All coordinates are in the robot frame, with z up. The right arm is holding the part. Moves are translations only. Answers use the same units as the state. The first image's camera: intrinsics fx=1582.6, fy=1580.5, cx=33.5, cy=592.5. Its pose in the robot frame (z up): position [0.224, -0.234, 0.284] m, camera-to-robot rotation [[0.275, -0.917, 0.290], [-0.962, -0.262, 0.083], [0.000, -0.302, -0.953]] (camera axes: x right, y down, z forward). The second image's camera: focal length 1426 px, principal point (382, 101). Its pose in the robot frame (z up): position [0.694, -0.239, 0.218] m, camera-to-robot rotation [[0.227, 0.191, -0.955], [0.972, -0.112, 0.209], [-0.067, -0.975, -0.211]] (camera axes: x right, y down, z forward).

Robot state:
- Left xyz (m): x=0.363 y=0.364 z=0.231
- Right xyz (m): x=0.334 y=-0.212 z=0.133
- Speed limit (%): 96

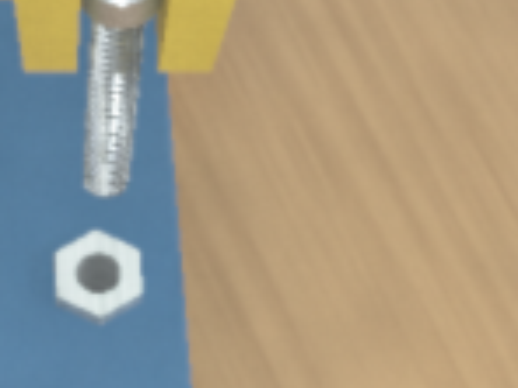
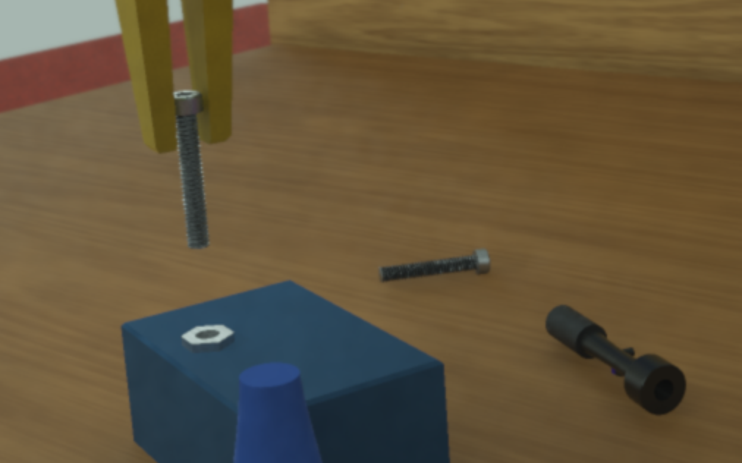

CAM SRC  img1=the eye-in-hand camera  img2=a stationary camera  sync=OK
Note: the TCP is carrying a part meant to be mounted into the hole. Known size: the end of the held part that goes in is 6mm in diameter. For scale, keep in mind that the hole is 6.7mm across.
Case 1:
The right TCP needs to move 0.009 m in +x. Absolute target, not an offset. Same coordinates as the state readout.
x=0.343 y=-0.212 z=0.133
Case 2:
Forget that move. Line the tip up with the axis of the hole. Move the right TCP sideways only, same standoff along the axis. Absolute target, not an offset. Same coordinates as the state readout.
x=0.334 y=-0.212 z=0.133
